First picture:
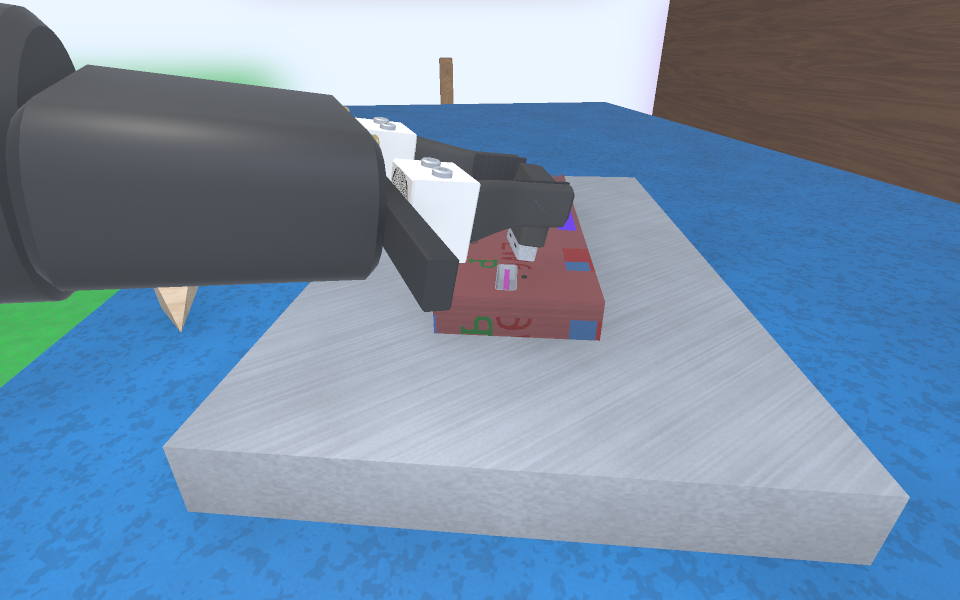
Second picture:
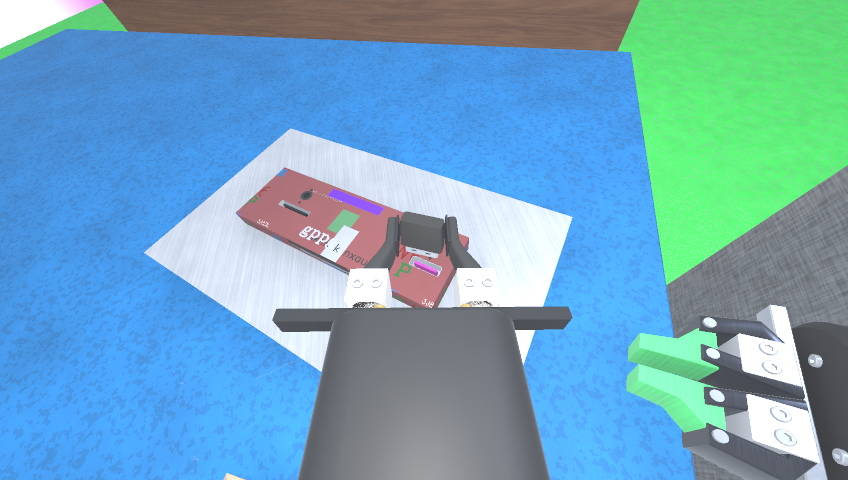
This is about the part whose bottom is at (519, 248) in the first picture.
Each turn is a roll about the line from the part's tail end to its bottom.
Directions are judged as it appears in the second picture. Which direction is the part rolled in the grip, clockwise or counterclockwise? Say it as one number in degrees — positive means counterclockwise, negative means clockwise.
-18
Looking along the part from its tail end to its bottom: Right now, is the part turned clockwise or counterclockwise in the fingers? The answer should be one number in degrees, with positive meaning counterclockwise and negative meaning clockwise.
-18
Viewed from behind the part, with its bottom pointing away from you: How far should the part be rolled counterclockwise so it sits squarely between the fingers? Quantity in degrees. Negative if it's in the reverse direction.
18
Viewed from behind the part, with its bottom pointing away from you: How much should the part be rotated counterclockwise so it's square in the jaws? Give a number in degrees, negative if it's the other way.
18
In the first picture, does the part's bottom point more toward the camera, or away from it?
Away
